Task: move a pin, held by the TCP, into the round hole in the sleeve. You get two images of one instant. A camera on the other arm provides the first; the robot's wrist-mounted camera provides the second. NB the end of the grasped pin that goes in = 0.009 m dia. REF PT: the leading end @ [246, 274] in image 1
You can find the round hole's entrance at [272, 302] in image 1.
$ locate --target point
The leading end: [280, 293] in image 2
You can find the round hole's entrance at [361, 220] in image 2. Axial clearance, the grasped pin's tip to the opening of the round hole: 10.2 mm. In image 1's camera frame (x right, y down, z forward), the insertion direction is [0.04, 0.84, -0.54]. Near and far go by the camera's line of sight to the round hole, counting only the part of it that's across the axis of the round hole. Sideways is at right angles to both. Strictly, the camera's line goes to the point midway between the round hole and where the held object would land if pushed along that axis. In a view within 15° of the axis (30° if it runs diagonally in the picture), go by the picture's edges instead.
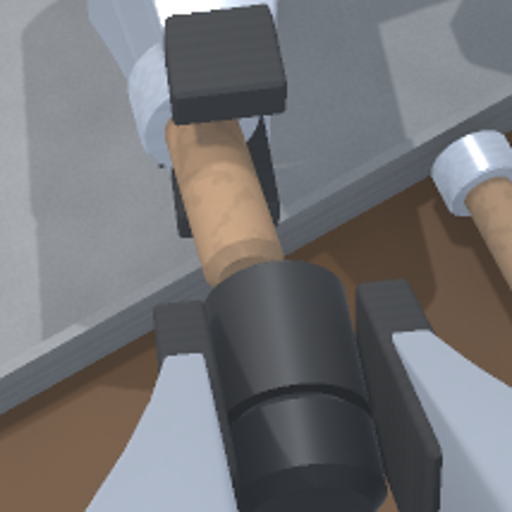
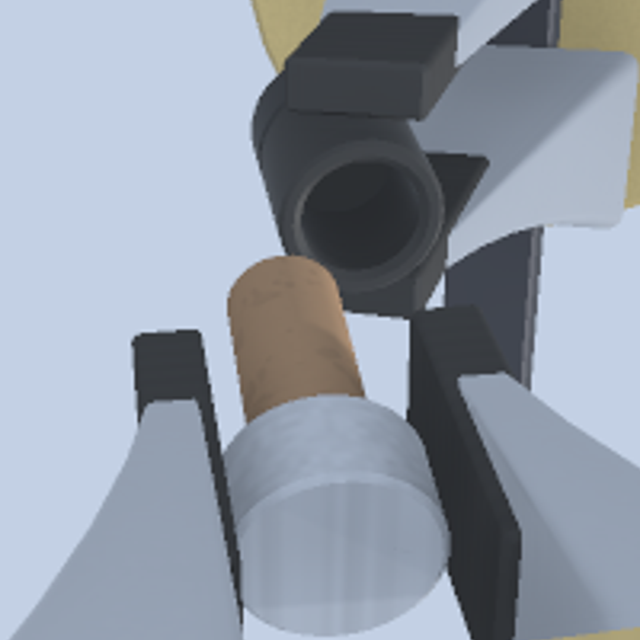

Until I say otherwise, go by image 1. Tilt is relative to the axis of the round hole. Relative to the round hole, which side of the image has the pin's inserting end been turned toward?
Right

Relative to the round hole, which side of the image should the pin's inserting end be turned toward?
Left

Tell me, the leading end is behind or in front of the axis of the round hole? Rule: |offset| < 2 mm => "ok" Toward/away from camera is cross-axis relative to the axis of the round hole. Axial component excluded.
Behind

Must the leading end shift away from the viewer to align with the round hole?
No

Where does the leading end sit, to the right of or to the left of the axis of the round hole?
Left

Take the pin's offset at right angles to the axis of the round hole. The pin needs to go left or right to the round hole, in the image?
Right

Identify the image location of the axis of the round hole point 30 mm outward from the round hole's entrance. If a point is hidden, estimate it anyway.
[236, 91]

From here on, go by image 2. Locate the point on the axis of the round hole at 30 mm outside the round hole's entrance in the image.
[431, 394]

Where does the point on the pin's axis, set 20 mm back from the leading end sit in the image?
[313, 445]

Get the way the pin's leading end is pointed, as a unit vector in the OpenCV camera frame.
[0.01, -0.64, 0.77]

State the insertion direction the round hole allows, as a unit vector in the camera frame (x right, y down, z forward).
[0.01, -0.55, 0.83]

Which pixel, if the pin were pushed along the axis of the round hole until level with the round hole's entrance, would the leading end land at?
[266, 241]

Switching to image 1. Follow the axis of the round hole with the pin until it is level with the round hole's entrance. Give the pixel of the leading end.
[258, 350]
